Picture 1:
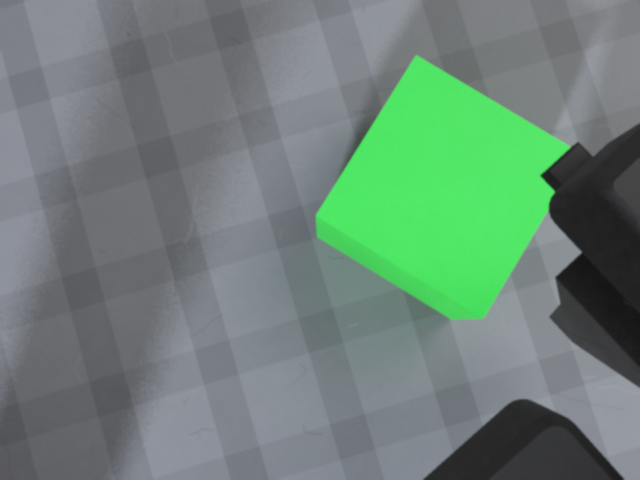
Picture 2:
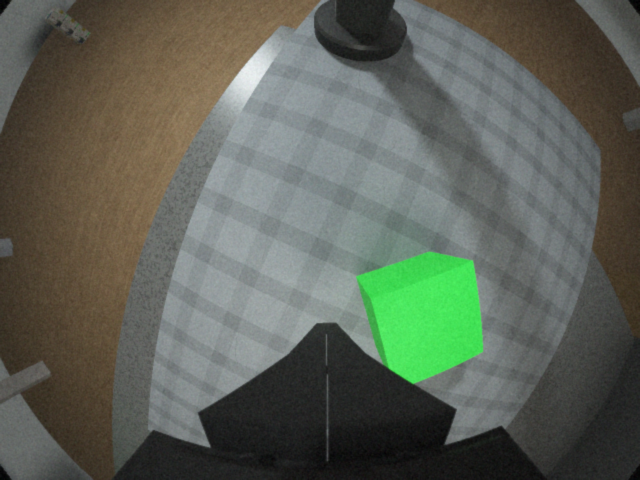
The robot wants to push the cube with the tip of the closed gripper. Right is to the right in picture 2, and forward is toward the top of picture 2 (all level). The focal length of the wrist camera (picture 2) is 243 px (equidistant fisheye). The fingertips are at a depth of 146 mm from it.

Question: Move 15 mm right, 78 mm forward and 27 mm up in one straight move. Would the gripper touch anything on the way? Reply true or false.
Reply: false

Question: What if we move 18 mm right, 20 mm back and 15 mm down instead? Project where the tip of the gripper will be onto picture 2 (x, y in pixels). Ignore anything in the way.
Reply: (351, 343)

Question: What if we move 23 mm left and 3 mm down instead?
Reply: (290, 324)

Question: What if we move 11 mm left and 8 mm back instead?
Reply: (309, 338)

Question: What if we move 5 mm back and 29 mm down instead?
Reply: (326, 318)

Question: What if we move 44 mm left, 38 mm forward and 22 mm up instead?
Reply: (242, 272)

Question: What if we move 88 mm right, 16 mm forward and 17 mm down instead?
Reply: (445, 290)
